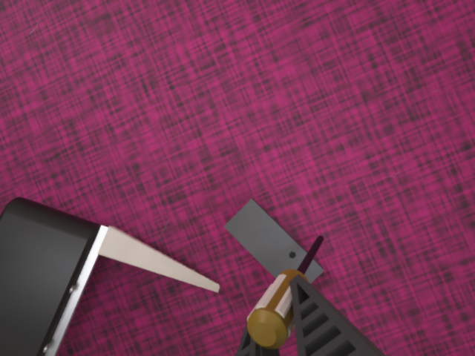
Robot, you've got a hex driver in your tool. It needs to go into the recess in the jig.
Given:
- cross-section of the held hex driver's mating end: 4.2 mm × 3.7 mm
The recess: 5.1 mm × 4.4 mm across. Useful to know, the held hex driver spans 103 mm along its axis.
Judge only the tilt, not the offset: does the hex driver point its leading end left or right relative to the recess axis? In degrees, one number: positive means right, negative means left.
18
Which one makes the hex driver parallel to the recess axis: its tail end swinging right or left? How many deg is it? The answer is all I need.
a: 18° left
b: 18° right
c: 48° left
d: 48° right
b
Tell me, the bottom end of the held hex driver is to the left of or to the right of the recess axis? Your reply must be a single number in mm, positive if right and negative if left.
16.1
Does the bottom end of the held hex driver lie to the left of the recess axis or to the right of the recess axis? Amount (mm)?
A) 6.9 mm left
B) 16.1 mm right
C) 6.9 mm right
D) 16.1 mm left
B
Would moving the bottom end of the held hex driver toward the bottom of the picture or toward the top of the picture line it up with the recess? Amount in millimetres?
Down, 15.6 mm
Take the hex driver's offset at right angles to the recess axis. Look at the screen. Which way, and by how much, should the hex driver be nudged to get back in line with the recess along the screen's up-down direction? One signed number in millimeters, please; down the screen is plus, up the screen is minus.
+15.6 mm
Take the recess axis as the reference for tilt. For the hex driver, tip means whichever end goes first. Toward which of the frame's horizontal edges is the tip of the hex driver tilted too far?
Toward the top edge
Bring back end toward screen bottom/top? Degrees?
Toward screen top, 10°
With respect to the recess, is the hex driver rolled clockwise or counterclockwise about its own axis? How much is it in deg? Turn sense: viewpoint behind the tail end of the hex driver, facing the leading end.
Can't tell exactly from this view: somewhere between 18° clockwise and 21° counterclockwise. A closer look or another angle would help.
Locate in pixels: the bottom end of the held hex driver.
(320, 238)
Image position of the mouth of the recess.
(292, 255)
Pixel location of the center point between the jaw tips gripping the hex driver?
(281, 300)
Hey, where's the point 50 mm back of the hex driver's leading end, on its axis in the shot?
(300, 272)
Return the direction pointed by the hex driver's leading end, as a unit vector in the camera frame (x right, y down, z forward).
[0.41, -0.18, 0.90]
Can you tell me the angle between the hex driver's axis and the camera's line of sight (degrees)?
23°
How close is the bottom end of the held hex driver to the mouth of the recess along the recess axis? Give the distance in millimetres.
Hard to tell when looking along the axis: probably 9 to 35 mm. A look from the side would help.
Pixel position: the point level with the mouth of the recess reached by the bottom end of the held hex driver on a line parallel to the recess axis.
(316, 232)
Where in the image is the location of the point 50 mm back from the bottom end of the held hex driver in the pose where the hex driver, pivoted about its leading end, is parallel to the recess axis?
(333, 257)
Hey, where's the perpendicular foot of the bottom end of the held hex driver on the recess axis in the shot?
(294, 262)
